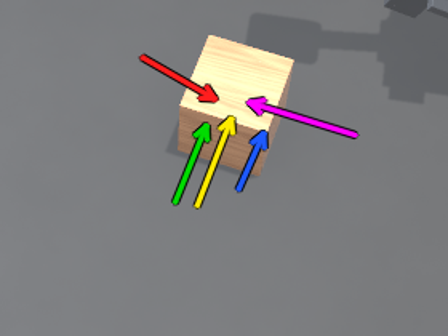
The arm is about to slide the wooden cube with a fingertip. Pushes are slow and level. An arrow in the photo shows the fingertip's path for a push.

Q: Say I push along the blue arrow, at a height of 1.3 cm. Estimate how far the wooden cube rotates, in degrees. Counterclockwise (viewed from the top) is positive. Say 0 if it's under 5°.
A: 44
